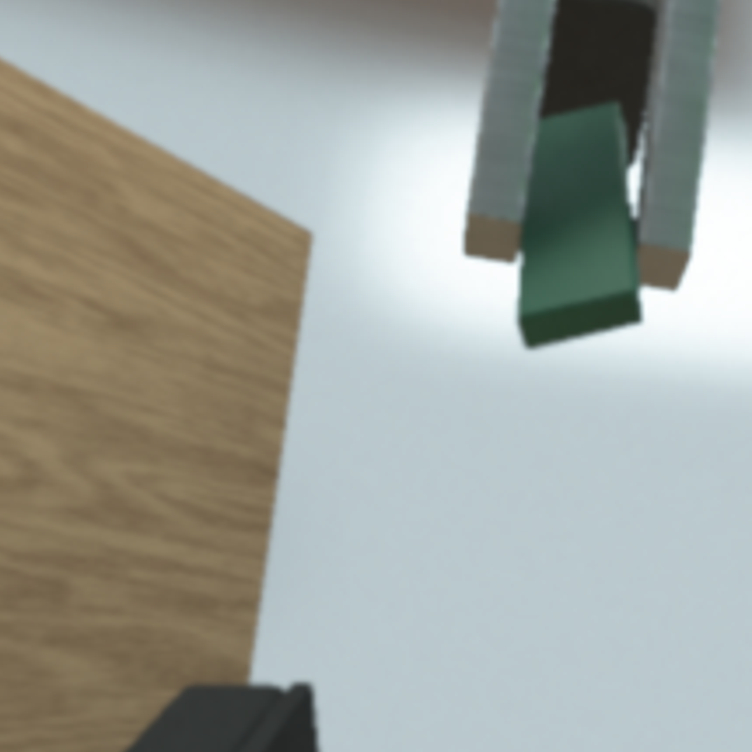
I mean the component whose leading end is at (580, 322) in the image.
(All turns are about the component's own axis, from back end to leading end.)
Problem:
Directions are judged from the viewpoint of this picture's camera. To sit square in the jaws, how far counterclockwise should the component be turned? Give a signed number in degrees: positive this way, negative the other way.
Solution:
-24
